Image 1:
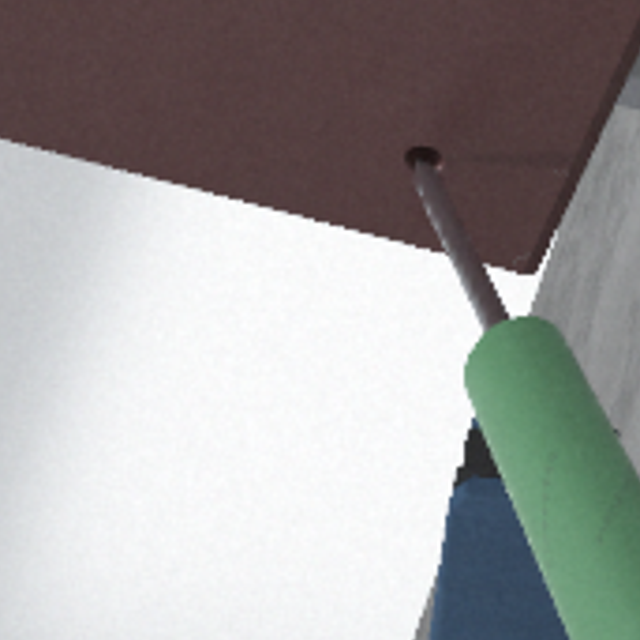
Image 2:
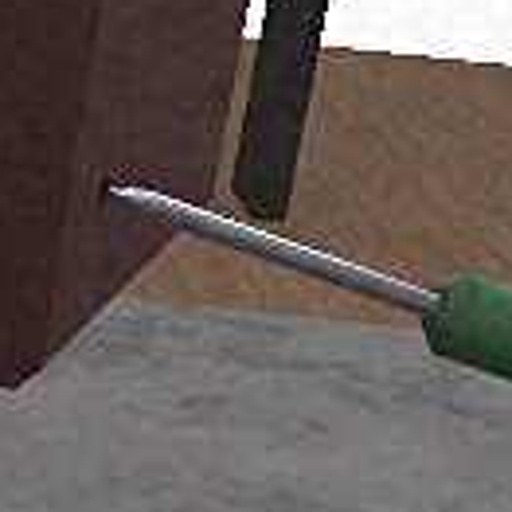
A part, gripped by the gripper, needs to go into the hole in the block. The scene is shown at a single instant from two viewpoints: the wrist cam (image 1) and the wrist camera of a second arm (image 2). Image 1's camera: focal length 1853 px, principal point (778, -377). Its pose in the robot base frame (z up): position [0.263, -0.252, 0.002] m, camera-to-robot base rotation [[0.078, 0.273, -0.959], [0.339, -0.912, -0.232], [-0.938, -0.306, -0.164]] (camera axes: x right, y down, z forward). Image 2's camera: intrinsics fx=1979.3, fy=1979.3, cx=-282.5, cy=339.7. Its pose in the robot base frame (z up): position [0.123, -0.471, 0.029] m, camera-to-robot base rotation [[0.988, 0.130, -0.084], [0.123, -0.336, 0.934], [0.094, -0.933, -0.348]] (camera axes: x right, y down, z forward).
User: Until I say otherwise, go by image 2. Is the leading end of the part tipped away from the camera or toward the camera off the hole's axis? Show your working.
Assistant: If it were straight, the part would be seen about 78° from end-on
It's seen about 110° from end-on
Its rear end leans 110 - 78 = 32° away from the camera, so its leading end points toward the camera
Final answer: Toward

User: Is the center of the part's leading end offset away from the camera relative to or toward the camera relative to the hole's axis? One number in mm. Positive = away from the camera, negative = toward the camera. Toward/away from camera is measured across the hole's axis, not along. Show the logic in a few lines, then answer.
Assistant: Image 2: leading end at (107, 189), hole at (103, 194)
Image 1: leading end at (418, 160), hole at (424, 159)
Let g be the gap along the axis, d the offset away from image 2's camera, and s the offset downward in image 2
s ≈ -0.4 mm
In image 2 it looks 0.2 mm out along the axis: 0.98 g + 0.21 d = 0.2
In image 1 it looks 0.1 mm out along the axis: 0.77 g - 0.6 d + 0.22 s = 0.1
Solving: g = 0.2 mm, d = 0.0 mm
Final answer: 0.0

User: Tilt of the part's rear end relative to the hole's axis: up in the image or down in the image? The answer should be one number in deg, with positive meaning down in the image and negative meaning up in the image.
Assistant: 8
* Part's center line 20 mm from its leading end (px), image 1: (481, 293)
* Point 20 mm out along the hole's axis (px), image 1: (366, 398)
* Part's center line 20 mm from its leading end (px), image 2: (349, 277)
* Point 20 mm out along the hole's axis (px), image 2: (386, 253)
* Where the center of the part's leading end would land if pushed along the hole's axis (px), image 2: (104, 189)
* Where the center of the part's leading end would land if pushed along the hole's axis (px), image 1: (418, 158)

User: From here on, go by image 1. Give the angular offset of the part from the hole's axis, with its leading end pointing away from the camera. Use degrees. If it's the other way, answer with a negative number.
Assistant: 28
